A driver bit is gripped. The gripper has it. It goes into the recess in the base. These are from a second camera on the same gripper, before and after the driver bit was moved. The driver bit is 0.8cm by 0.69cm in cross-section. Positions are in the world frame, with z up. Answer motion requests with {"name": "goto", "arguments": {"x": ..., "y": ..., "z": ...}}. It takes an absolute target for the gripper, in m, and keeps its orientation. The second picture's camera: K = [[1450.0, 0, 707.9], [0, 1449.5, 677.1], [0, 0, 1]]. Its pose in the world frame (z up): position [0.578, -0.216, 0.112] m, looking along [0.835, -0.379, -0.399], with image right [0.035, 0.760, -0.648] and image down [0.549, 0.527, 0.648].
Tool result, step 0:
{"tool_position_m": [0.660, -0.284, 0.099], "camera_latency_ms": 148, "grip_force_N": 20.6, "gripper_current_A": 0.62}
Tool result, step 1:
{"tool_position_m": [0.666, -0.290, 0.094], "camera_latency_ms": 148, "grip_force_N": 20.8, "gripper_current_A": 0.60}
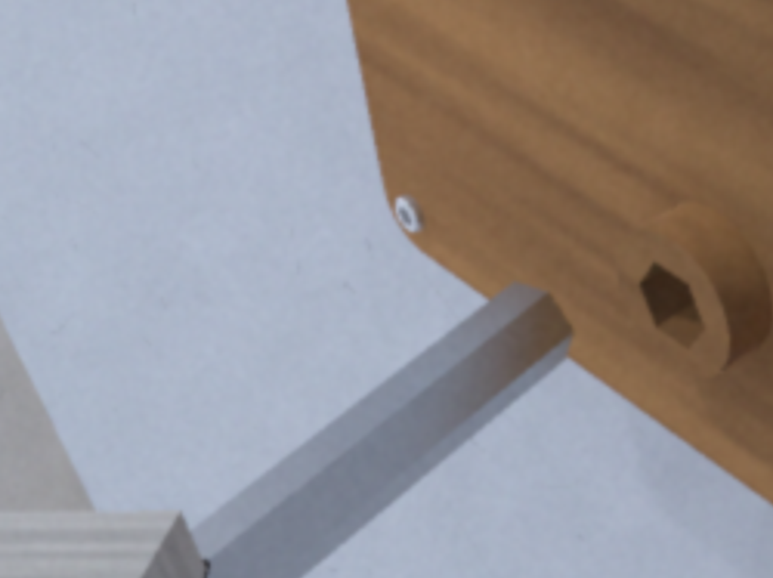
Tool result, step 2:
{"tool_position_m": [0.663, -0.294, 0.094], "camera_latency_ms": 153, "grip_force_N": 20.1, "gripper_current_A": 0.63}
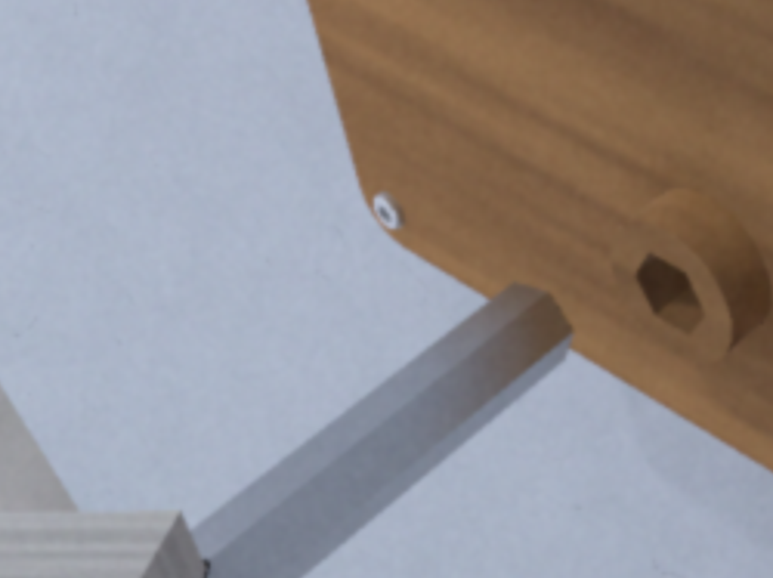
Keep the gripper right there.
{"name": "goto", "arguments": {"x": 0.663, "y": -0.294, "z": 0.094}}
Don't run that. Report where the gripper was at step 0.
[0.660, -0.284, 0.099]
